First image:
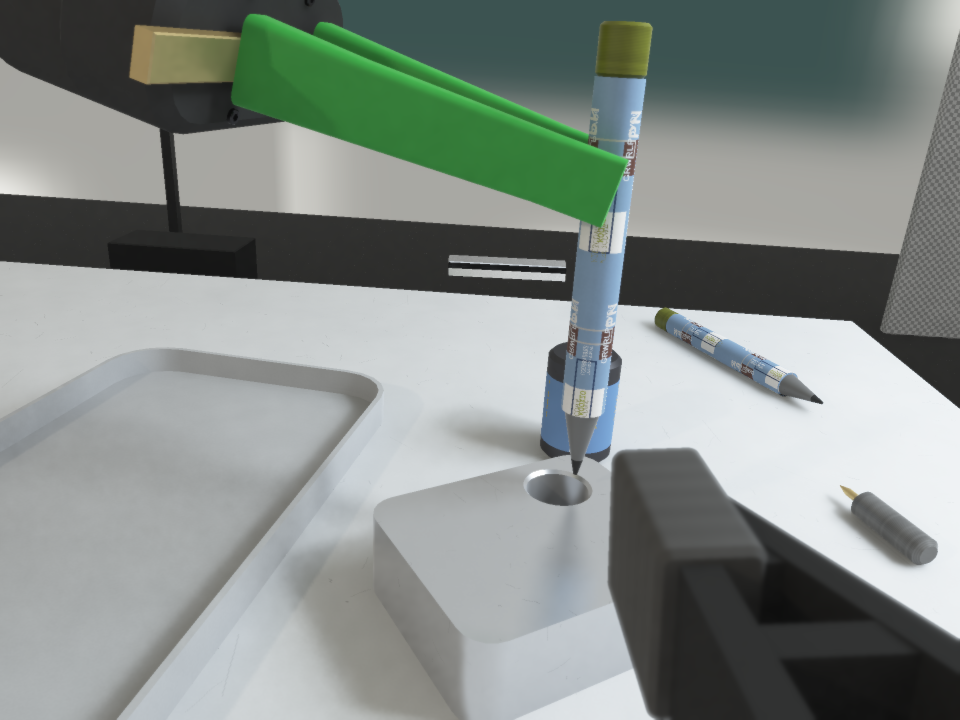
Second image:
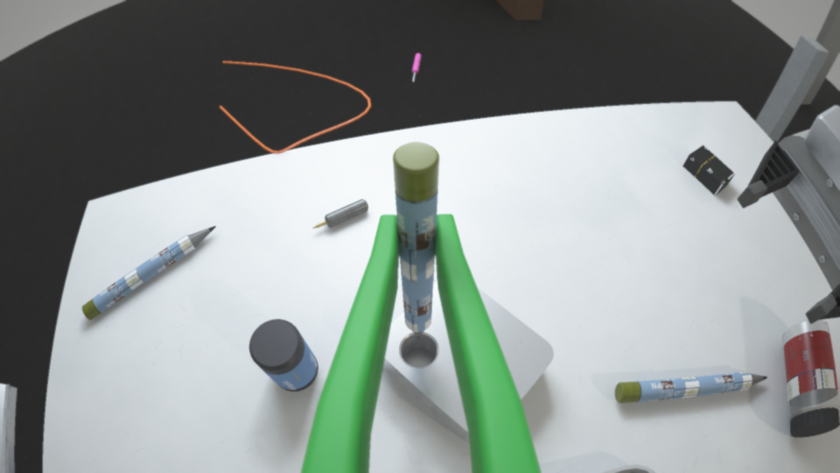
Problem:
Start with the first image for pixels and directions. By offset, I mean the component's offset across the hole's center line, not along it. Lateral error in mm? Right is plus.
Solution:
6 mm
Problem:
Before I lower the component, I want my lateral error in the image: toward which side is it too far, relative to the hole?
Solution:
The right.
